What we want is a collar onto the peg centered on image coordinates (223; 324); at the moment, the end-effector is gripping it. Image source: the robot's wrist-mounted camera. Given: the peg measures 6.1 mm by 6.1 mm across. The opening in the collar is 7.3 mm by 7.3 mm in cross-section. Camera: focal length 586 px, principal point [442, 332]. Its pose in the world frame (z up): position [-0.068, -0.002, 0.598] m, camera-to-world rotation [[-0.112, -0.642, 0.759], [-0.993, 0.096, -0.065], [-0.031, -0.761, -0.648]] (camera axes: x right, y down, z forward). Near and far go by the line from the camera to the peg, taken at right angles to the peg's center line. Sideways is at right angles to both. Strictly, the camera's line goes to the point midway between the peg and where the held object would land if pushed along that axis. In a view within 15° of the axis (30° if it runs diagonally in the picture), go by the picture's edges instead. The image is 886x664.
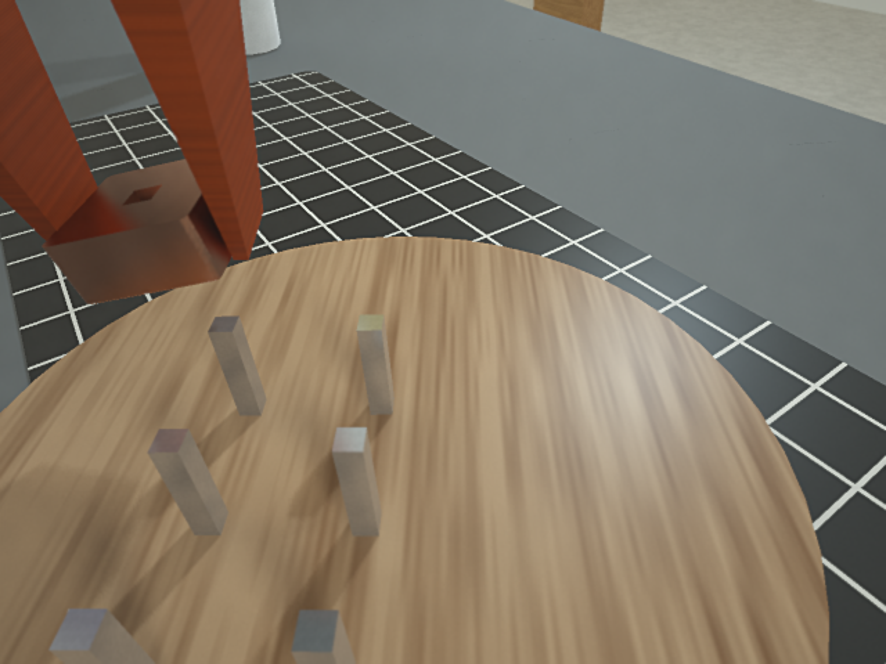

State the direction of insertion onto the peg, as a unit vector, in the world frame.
[0.00, 0.00, -1.00]
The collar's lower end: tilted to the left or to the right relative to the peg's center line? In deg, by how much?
10 degrees right
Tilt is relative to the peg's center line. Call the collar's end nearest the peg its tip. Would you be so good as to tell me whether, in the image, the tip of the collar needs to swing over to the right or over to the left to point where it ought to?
It needs to swing 10° over to the left.
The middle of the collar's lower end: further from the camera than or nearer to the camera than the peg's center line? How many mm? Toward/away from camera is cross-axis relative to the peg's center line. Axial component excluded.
13.3 mm further
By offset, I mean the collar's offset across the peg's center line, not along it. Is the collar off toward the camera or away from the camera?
away from the camera
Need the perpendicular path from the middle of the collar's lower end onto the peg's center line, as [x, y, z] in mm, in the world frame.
[-10.7, -8.9, 0.0]
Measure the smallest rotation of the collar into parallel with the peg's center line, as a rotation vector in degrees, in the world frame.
[11, -1, 0]
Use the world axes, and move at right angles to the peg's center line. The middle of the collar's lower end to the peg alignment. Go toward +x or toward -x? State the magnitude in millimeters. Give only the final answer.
10.7 mm -x
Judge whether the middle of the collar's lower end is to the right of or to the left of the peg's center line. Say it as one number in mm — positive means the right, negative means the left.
-4.3
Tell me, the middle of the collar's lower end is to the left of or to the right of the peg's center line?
left
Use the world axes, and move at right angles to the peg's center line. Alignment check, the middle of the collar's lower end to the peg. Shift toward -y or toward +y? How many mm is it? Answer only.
8.9 mm -y
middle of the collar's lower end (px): [177, 252]
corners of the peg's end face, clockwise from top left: [215, 316], [239, 316], [232, 331], [207, 332]
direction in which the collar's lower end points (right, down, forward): [0.21, 0.74, 0.64]
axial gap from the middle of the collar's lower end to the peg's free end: 15.3 mm
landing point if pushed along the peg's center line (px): [196, 301]
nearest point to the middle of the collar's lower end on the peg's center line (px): [205, 273]
